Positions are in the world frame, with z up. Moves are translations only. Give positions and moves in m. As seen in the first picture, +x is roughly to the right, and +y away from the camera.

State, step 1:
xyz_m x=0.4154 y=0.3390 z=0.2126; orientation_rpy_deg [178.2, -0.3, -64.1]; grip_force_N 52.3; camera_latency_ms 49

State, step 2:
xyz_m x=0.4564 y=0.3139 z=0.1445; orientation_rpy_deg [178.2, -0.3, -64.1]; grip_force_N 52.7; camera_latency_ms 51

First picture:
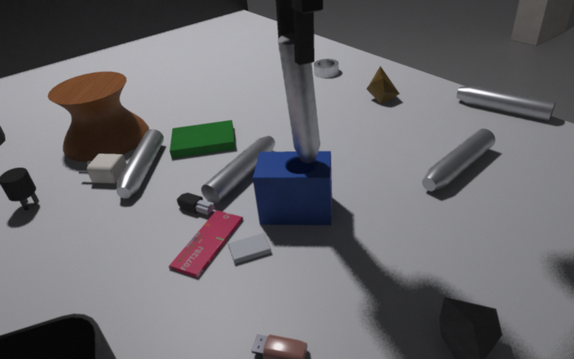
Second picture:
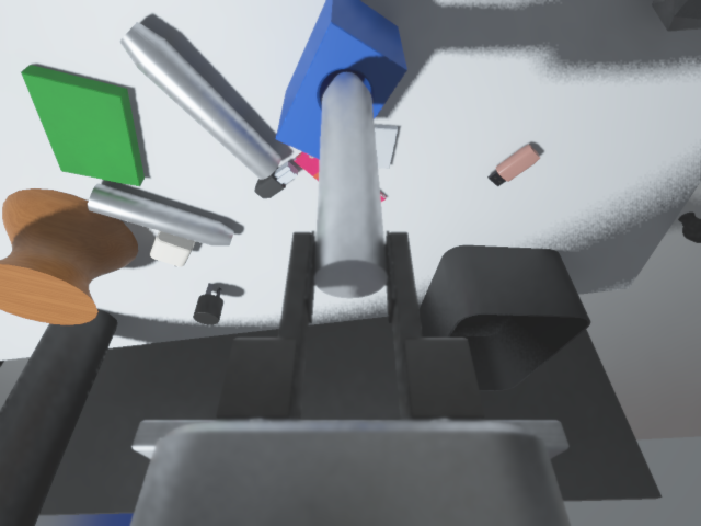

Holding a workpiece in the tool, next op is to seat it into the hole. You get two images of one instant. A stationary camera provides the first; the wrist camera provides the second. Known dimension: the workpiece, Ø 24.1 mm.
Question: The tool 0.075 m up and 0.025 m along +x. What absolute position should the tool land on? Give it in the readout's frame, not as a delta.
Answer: x=0.4814 y=0.3139 z=0.2195
